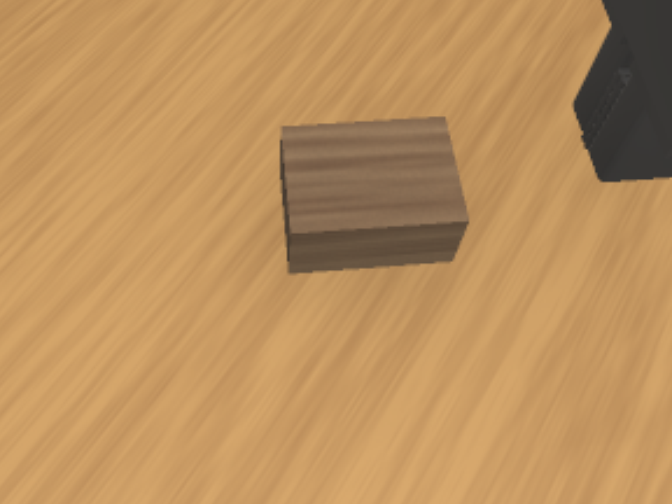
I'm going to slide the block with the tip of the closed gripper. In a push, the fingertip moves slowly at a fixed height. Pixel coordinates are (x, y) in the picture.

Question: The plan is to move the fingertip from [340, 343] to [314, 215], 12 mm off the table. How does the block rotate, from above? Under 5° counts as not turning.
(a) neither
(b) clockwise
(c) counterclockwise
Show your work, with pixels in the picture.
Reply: In the picture, it goes mostly up.
The center of mass is at [367, 194]. Projected to the push's height, it's at [368, 187].
The push's line passes left of the center of mass.
Pushing up, left of the center of mass, turns it clockwise.
Answer: b
